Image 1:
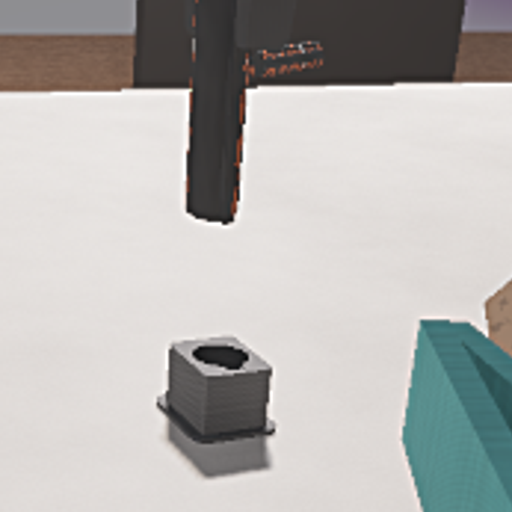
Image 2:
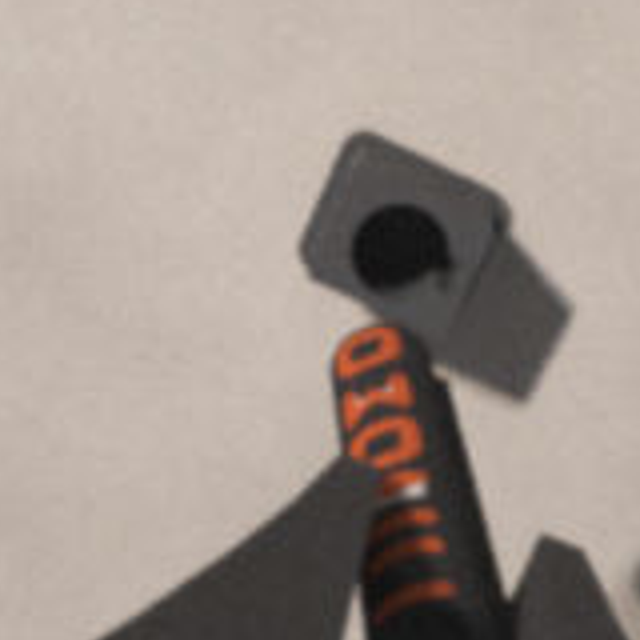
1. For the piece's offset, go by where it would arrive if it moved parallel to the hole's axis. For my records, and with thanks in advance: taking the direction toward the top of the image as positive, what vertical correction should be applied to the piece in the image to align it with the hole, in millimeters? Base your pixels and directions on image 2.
+5.1 mm
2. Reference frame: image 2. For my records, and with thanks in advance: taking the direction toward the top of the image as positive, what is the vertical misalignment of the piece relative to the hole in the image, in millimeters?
-5.1 mm
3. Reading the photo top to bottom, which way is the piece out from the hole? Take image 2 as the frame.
Toward the bottom
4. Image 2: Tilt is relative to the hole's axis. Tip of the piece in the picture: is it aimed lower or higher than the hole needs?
higher
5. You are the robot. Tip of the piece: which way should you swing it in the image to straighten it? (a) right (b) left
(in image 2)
a
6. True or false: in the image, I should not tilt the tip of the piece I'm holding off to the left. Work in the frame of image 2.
True
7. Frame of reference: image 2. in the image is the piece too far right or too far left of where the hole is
too far left
